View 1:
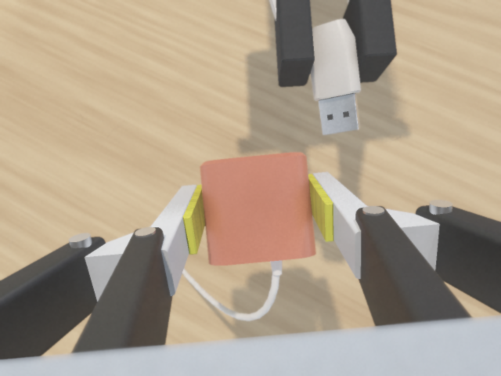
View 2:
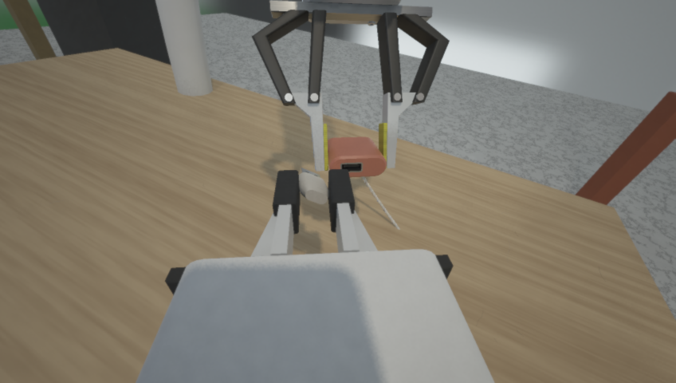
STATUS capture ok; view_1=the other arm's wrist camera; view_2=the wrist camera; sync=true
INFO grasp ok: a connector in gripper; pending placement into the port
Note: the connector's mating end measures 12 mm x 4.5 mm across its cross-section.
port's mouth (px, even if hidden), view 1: (266, 156)
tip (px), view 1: (341, 132)
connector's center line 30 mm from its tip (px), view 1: (330, 41)
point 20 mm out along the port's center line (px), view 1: (260, 98)
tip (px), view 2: (309, 174)
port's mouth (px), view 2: (351, 167)
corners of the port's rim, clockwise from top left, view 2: (341, 164), (361, 163), (361, 170), (341, 171)
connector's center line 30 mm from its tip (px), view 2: (315, 193)
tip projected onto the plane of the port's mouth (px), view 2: (308, 170)
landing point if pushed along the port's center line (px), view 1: (343, 149)
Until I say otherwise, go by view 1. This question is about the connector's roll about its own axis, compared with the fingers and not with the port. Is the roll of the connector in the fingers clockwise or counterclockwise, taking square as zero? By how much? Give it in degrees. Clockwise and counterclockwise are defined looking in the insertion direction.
clockwise, 25°
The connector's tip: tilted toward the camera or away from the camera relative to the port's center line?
away
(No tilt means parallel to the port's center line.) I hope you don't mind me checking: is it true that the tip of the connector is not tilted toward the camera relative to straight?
Yes
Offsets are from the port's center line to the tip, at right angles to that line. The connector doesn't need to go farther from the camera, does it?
No, it doesn't.
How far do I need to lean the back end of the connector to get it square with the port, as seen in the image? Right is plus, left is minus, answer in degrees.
2°
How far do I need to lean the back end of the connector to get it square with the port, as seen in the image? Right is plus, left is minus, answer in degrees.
2°
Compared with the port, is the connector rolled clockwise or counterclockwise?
clockwise
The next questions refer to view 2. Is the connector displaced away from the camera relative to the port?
No
